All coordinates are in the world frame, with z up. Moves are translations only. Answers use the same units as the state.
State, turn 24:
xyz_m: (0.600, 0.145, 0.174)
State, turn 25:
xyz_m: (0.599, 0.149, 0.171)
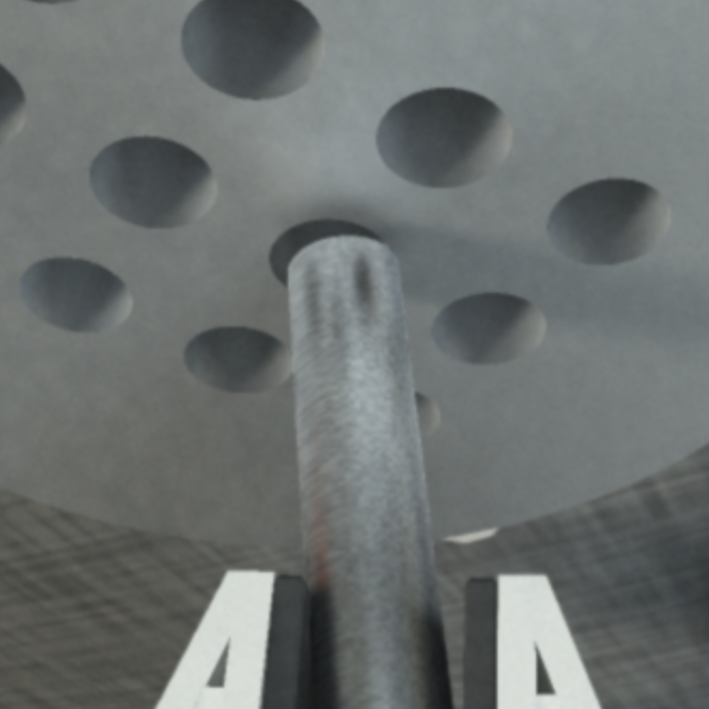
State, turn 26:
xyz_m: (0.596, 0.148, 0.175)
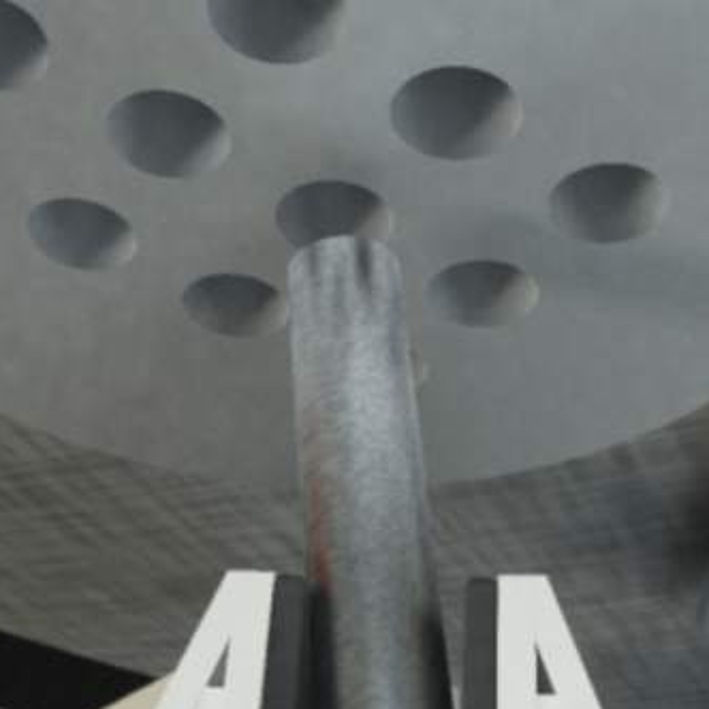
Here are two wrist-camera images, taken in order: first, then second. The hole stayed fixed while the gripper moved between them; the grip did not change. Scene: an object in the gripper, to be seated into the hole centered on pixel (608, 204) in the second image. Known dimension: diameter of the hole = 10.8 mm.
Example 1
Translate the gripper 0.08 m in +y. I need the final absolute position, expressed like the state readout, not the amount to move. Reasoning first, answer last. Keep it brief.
Now at (0.596, 0.148, 0.175)
Move by (0.000, 0.080, 0.000)
x: 0.596 + 0.000 = 0.596
y: 0.148 + 0.080 = 0.228
z: 0.175 + 0.000 = 0.175
Answer: (0.596, 0.228, 0.175)

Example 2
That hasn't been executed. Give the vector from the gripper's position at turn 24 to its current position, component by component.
(-0.004, 0.003, 0.001)

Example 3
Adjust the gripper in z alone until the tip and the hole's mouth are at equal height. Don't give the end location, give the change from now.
(0.000, 0.000, -0.007)
